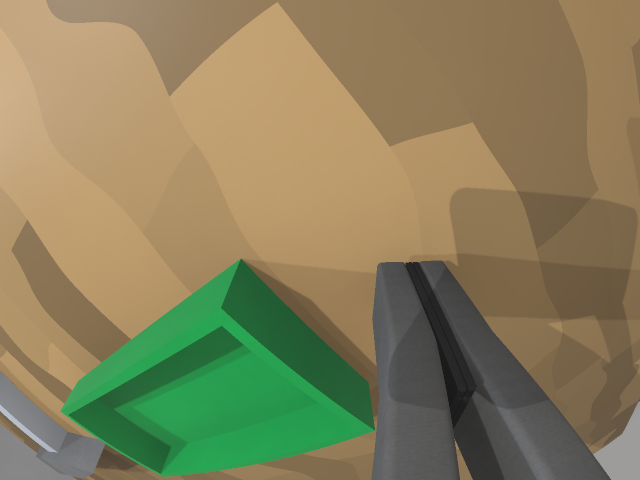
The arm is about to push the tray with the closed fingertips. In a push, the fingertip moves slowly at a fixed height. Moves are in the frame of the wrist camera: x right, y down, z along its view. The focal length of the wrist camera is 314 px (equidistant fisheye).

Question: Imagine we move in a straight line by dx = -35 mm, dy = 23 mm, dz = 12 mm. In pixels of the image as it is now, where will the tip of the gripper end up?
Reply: [289, 355]

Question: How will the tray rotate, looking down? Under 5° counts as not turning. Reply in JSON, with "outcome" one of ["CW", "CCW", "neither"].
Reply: {"outcome": "neither"}

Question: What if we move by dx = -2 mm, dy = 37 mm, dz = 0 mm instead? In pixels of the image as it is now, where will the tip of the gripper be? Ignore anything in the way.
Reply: [392, 406]
